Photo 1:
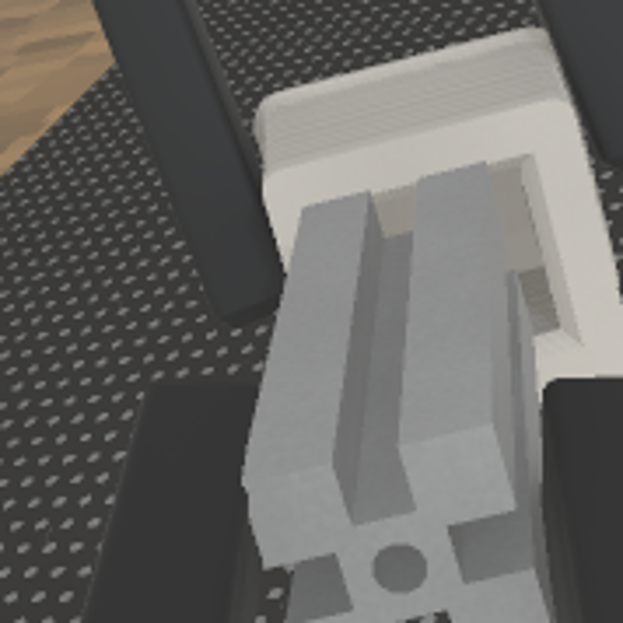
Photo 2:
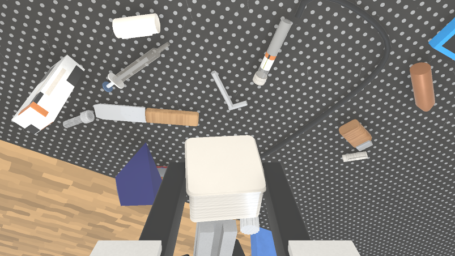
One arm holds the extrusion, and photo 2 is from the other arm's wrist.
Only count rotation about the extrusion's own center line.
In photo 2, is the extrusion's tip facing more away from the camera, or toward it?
toward
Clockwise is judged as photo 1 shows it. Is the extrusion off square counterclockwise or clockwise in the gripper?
counterclockwise
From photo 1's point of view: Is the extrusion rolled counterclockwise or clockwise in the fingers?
counterclockwise
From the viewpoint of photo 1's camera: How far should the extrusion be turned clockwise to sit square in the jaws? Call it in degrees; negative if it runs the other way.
15
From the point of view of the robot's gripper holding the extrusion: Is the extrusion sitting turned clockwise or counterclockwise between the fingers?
counterclockwise
